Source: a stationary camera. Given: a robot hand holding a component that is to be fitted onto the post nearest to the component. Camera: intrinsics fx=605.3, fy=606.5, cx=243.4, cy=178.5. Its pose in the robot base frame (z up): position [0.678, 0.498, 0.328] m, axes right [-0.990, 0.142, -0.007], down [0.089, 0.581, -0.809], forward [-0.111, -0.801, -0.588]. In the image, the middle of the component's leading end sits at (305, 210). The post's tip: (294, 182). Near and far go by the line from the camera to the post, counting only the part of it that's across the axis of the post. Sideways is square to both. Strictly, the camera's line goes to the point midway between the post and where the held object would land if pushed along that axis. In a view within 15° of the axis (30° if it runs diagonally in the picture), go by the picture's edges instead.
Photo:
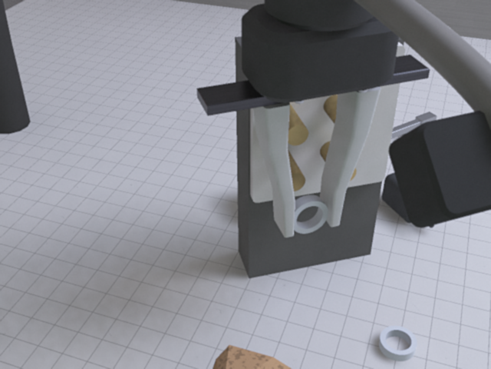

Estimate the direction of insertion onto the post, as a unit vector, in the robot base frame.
[0.12, -0.99, 0.00]

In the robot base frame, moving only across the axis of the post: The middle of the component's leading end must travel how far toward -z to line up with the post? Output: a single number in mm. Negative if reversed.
-11

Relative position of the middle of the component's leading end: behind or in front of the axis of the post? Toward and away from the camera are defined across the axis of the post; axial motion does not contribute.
behind

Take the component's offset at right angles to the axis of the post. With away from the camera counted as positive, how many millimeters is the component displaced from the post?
11 mm

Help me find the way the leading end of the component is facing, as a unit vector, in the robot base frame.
[0.18, -0.98, 0.00]

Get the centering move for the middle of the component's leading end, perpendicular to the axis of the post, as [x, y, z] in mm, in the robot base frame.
[2.0, 0.2, 11.1]

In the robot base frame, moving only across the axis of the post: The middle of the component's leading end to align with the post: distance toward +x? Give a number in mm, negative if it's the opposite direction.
+2

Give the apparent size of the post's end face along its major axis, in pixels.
22 px

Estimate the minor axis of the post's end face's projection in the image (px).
17 px

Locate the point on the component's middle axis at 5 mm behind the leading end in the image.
(308, 215)

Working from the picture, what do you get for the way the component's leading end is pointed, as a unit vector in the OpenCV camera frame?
[-0.31, -0.55, 0.77]

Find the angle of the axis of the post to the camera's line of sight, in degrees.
41°

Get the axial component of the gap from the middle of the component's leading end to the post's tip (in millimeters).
15 mm

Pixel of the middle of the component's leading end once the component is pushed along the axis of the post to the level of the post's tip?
(297, 196)

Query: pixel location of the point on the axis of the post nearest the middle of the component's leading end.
(302, 196)
